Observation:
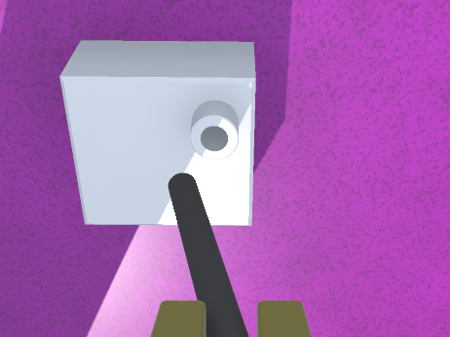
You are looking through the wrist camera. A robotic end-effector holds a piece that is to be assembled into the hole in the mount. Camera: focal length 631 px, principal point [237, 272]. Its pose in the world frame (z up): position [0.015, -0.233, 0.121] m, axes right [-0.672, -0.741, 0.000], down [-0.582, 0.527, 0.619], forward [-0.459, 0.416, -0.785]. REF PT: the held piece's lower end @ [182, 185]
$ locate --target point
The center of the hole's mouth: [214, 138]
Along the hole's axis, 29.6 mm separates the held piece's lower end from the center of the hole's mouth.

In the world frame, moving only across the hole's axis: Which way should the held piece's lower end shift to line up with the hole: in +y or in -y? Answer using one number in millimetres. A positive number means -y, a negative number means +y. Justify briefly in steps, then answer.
Move right ≈ 8.1 mm, along [-0.76, -0.65, 0.00]
Move away from the camera ≈ -0.9 mm, along [-0.65, 0.76, 0.00]
y: 8.1 × -0.65 + -0.9 × 0.76 = -5.9 mm
Answer: 5.9
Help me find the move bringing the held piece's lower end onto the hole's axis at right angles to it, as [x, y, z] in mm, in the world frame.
[-5.6, -6.0, 0.0]
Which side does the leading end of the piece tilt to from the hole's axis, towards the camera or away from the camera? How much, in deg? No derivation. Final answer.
Away, 4°
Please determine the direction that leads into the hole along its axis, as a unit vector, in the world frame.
[0.00, 0.00, -1.00]
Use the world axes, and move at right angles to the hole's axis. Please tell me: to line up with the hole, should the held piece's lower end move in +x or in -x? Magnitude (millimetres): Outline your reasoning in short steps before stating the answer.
Move right ≈ 8.1 mm, along [-0.76, -0.65, 0.00]
Move away from the camera ≈ -0.9 mm, along [-0.65, 0.76, 0.00]
x: 8.1 × -0.76 + -0.9 × -0.65 = -5.6 mm
Answer: -x, 5.6 mm
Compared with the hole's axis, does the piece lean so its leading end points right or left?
Left
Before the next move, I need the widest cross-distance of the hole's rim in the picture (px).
28 px
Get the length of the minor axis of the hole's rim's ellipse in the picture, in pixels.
25 px
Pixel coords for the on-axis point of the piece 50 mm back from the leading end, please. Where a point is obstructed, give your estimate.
[213, 289]
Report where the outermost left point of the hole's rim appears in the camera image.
[200, 137]
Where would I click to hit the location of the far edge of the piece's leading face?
[181, 198]
